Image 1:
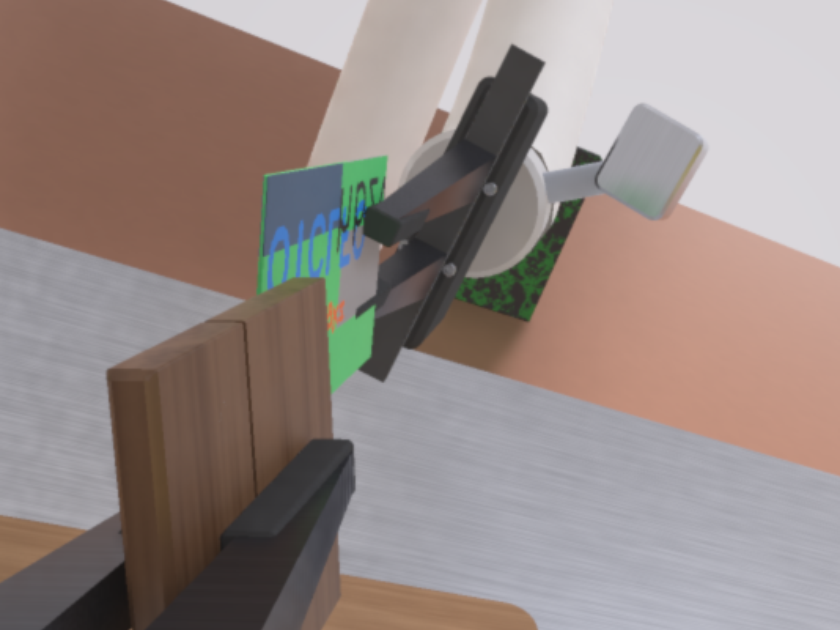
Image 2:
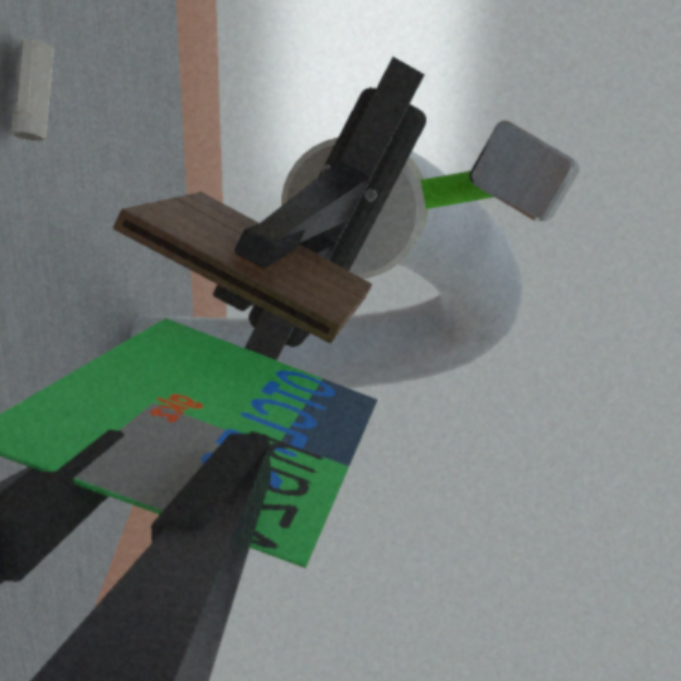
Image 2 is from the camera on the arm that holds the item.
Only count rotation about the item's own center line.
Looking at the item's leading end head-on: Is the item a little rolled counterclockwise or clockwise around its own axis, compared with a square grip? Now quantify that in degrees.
20° counterclockwise

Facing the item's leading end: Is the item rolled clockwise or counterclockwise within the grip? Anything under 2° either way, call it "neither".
counterclockwise

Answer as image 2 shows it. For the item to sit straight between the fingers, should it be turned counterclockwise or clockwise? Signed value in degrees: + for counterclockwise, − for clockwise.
20
